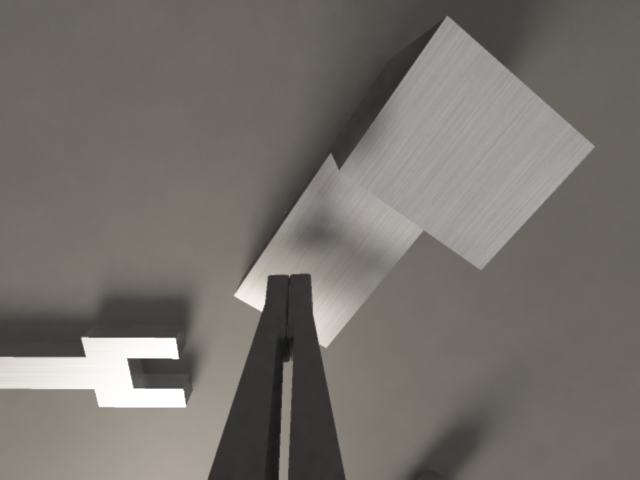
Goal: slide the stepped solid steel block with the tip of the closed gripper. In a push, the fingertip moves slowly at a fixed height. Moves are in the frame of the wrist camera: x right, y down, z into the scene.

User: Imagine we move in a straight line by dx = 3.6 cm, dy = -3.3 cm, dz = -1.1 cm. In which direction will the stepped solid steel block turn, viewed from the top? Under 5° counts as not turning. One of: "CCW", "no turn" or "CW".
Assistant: no turn

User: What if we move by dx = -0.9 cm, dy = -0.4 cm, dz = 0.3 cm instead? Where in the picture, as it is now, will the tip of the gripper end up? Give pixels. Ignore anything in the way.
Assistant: (266, 274)

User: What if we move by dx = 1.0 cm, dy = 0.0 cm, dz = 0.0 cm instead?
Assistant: (322, 288)

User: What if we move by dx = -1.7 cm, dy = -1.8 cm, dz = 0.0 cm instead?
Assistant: (239, 234)
